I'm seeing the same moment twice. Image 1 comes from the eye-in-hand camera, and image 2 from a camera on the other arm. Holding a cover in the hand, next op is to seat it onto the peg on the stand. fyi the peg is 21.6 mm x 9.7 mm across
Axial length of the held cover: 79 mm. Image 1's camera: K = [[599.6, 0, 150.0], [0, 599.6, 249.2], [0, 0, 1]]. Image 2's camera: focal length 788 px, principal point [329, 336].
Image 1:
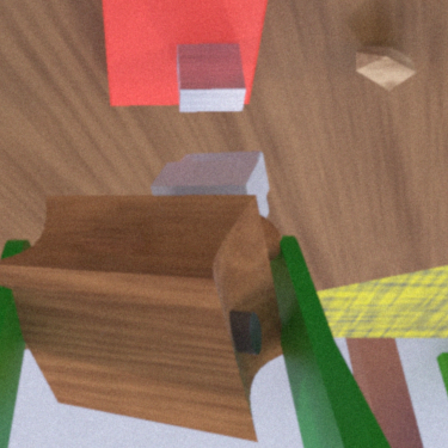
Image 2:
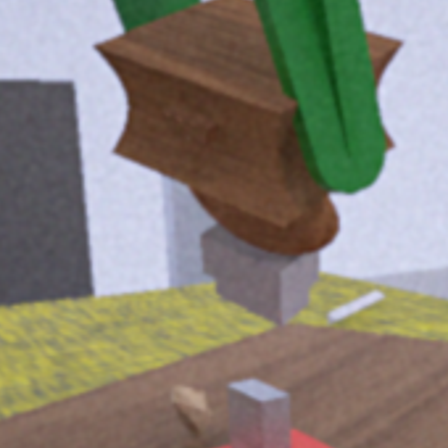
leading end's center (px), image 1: [226, 171]
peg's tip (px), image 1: [212, 100]
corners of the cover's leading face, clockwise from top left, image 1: [183, 153], [262, 150], [269, 190], [193, 191]
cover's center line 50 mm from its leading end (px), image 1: [167, 272]
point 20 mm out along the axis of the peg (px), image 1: [216, 144]
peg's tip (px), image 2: [257, 389]
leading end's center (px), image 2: [262, 298]
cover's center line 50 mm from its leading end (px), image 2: [255, 151]
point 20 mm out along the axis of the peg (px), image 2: [254, 326]
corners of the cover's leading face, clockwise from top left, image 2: [214, 294], [244, 272], [310, 303], [281, 328]
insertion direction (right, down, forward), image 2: [0.02, 0.97, 0.23]
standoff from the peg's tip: 27.4 mm
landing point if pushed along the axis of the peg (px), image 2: [265, 384]
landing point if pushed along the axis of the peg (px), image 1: [219, 110]
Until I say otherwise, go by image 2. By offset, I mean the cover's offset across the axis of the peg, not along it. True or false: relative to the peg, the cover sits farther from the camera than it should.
True
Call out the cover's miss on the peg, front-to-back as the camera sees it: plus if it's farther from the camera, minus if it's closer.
+4.9 mm
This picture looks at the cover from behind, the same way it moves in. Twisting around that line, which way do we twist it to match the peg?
Clockwise.
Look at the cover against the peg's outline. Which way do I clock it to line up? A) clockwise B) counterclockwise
A
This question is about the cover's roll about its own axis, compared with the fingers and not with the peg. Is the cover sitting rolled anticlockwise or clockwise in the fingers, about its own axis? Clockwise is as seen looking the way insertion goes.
anticlockwise
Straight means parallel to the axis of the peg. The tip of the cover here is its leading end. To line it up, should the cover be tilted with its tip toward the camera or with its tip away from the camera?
Tilt it 28° with its tip toward the camera.
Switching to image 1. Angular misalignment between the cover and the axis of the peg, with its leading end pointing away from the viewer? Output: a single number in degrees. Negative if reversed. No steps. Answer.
19
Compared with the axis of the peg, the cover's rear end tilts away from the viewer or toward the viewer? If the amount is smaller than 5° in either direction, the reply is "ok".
toward
